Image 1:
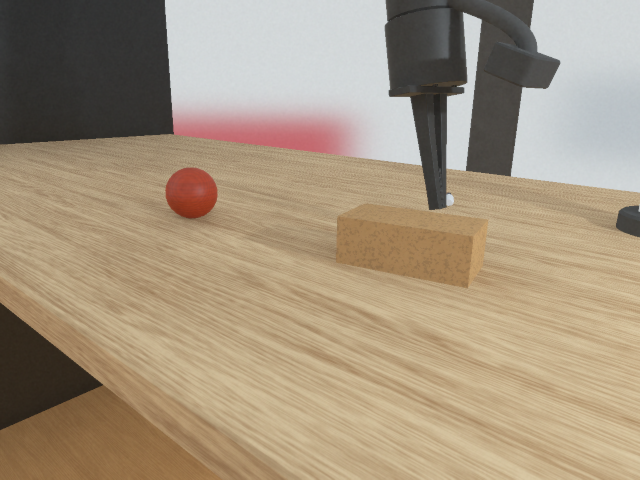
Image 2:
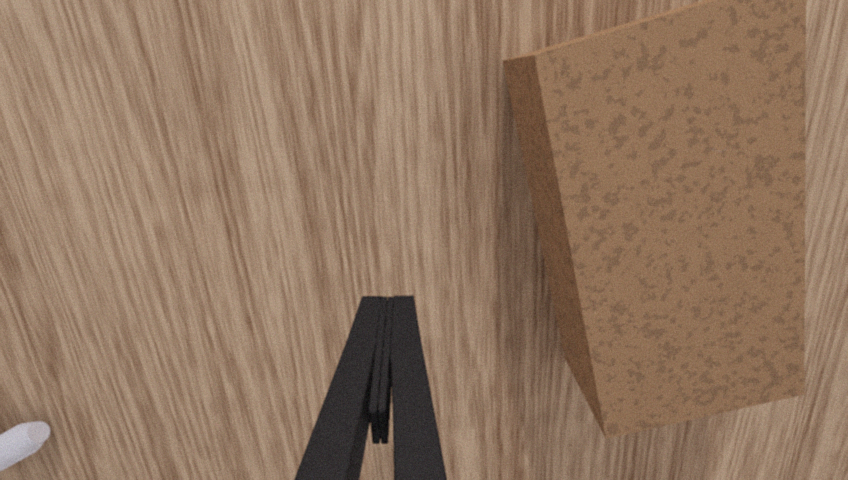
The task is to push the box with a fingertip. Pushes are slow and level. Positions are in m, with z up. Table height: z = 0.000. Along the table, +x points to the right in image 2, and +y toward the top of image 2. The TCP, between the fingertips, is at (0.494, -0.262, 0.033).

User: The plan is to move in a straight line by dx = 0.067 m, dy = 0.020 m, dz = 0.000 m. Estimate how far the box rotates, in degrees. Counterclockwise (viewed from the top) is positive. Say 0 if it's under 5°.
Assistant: 0

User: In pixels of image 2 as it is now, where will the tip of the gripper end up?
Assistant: (631, 246)

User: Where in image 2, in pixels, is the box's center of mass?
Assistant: (649, 223)
